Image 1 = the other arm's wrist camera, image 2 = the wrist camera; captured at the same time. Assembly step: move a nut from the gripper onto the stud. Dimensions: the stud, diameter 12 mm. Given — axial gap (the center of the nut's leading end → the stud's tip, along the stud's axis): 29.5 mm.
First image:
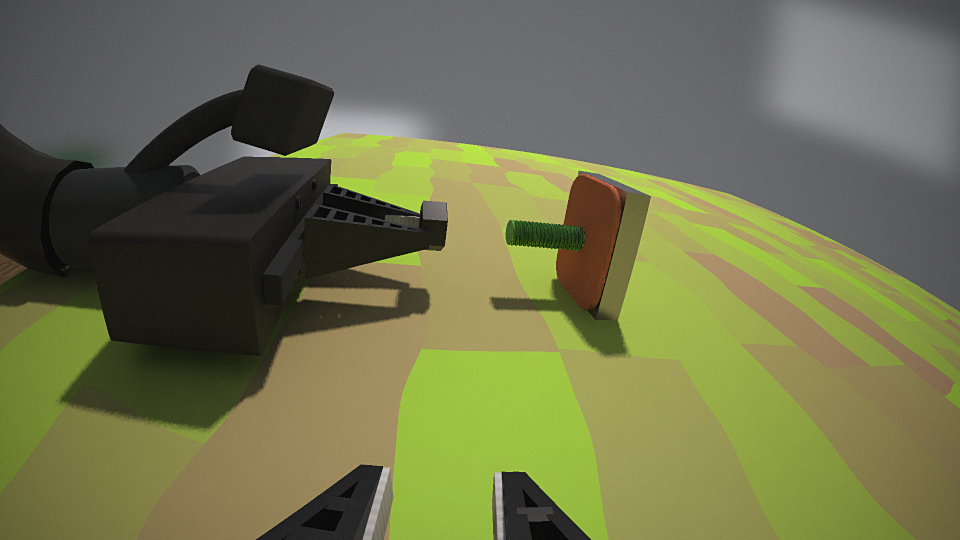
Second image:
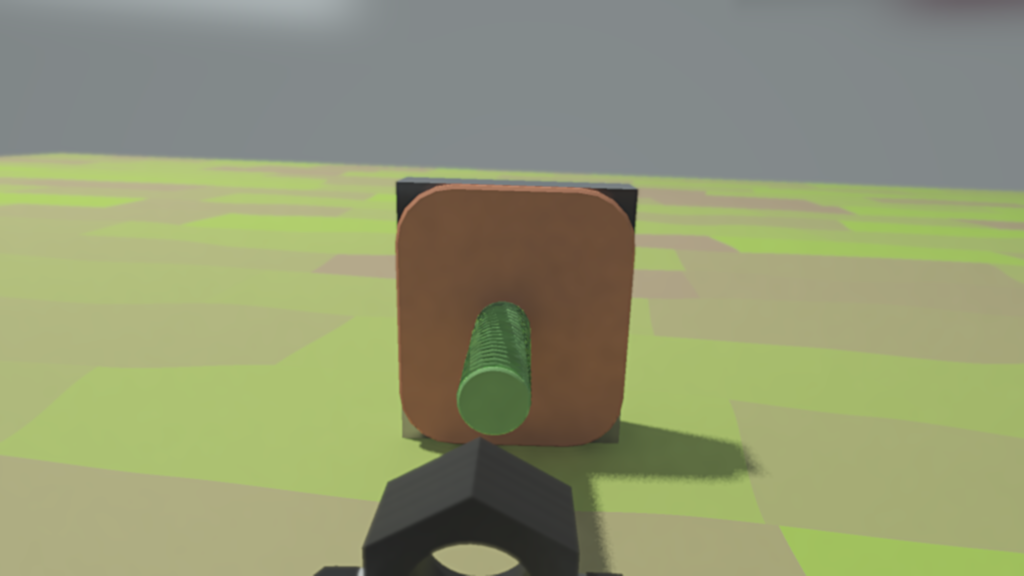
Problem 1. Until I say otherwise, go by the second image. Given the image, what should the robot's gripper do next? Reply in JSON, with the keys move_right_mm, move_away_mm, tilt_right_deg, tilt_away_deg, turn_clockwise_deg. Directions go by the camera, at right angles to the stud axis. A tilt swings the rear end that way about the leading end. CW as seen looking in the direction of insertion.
{"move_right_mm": 0.0, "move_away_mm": 0.1, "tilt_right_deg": 0, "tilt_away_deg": 0, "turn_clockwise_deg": 0}
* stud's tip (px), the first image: (509, 232)
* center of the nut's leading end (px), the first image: (443, 227)
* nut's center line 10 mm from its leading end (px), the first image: (421, 225)
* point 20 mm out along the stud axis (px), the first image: (465, 228)
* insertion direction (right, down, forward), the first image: [0.97, 0.05, 0.22]
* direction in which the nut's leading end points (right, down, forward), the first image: [0.97, 0.05, 0.22]
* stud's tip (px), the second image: (493, 402)
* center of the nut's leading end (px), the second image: (479, 527)
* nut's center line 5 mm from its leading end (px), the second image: (475, 561)
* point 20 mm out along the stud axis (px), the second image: (484, 477)
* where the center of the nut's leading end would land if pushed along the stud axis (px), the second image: (494, 402)
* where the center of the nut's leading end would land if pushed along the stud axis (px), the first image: (509, 232)
